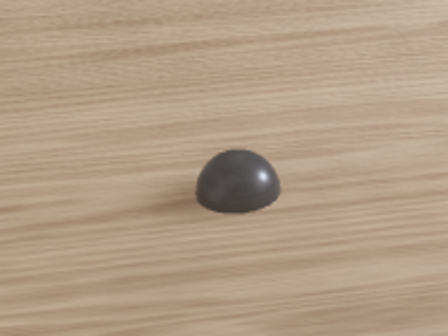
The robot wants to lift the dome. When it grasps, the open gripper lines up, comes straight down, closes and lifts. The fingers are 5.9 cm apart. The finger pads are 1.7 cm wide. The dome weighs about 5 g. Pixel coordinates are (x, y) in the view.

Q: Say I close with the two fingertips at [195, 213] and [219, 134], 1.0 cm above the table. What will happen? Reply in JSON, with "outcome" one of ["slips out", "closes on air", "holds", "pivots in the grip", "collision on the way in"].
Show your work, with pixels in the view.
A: Way in: clear.
The fingers overlap it by 0.6 cm from their tips.
They meet a corner or a slope.
That's too steep for friction to hold.
Answer: {"outcome": "slips out"}
